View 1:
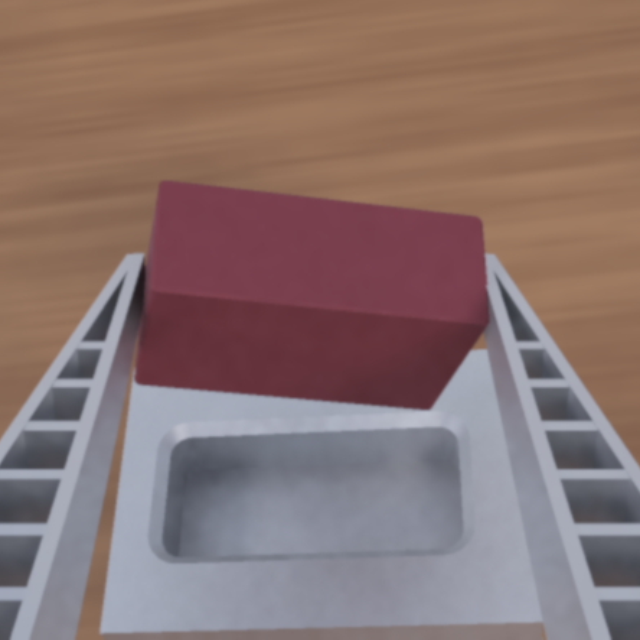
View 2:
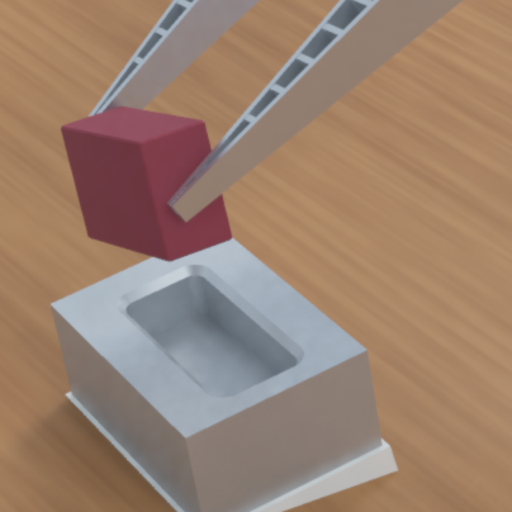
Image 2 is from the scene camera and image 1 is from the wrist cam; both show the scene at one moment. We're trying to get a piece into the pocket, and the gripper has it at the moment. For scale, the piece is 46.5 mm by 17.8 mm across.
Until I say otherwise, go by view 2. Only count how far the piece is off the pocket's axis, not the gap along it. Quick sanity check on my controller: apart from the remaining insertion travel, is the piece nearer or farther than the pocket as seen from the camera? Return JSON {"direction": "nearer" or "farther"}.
{"direction": "nearer"}

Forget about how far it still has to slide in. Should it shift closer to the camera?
No

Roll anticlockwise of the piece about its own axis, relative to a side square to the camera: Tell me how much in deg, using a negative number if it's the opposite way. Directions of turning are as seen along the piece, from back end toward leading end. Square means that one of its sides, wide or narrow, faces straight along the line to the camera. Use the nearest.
23.0

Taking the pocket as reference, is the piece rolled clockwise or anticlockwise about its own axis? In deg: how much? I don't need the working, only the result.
Anticlockwise, 1.3°

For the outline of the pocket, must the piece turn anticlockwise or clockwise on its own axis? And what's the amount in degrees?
Clockwise, 1.3°

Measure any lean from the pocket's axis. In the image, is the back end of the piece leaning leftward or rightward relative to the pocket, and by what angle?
Leftward, 2.2°

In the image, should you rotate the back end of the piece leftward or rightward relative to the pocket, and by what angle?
Rightward, 2.2°

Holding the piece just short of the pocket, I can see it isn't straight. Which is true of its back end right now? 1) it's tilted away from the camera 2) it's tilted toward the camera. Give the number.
1

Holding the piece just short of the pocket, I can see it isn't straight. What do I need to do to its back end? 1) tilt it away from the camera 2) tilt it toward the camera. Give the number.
2
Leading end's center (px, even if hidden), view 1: (286, 347)
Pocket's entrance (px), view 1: (310, 485)
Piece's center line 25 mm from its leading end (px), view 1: (318, 266)
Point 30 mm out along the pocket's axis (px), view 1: (285, 395)
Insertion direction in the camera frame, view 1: [0.13, 0.61, 0.78]
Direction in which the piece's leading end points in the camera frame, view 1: [-0.20, 0.52, 0.83]
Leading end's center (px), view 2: (158, 238)
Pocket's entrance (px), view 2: (207, 328)
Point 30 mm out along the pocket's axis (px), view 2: (188, 229)
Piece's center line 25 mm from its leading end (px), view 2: (134, 140)
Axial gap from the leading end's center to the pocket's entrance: 31 mm
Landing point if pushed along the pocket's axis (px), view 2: (180, 341)
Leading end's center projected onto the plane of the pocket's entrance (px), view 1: (311, 443)
